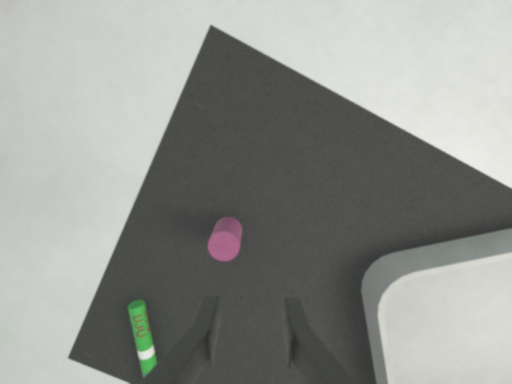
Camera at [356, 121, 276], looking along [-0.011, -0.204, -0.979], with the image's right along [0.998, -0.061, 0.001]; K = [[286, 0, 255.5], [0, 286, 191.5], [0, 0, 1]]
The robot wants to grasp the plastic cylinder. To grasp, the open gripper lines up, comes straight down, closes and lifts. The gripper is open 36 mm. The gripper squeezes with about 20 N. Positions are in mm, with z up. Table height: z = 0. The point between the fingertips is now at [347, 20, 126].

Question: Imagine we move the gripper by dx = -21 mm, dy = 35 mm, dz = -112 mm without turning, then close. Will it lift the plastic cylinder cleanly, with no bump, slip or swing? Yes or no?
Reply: No
